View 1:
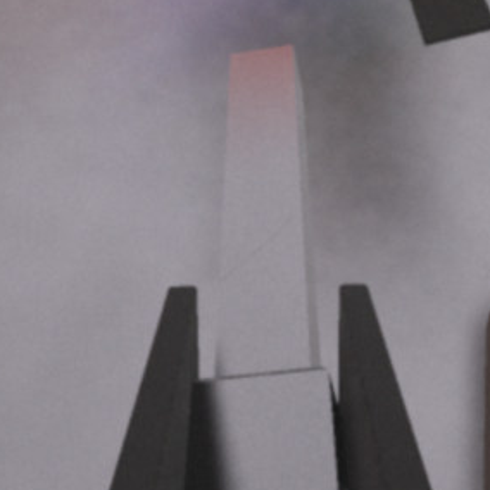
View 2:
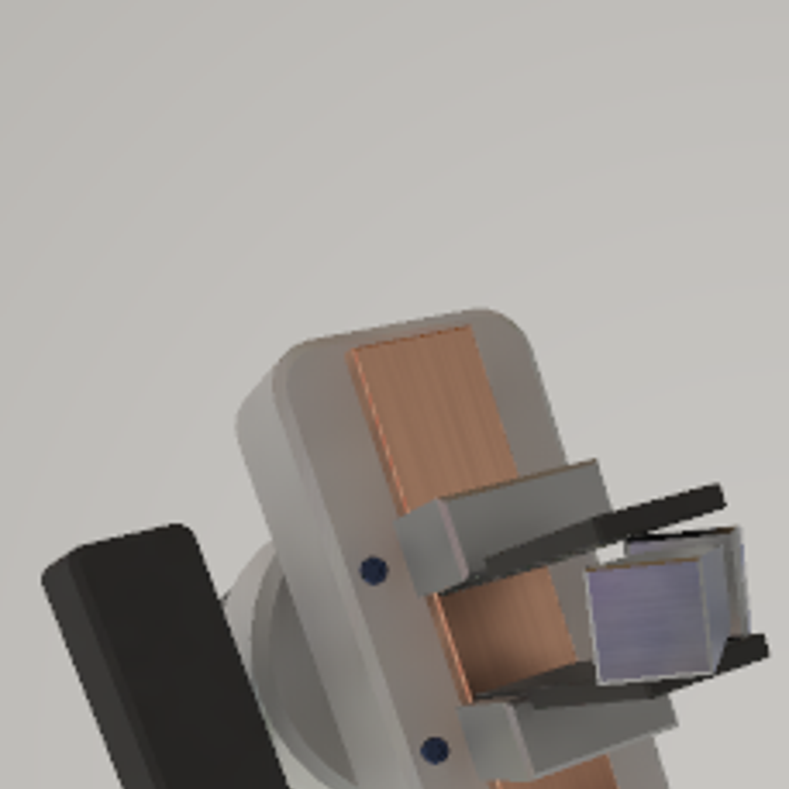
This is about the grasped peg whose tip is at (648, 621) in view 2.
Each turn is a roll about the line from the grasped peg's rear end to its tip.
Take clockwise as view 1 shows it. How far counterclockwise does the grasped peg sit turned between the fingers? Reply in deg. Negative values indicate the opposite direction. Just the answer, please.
11

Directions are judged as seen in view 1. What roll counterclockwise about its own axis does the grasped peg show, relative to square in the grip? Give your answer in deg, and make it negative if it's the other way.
11
